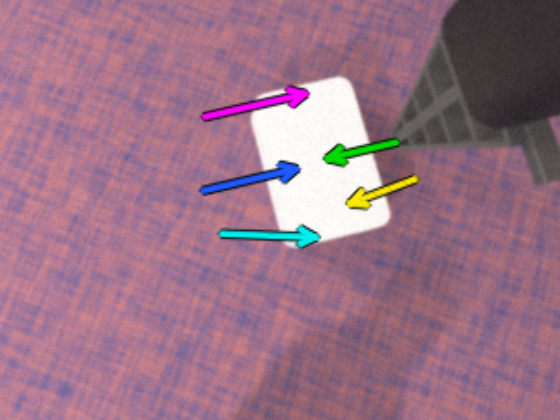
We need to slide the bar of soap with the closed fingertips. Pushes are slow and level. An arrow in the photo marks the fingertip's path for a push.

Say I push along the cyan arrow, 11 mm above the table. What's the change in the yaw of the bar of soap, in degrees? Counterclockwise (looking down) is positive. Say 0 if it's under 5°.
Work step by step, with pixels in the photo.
The push goes from (222, 233) to (315, 237).
In the photo, it goes mostly right.
The center of mass is at (316, 163).
The push's line passes below the center of mass.
Pushing right, below the center of mass, turns it counterclockwise.
Answer: 19
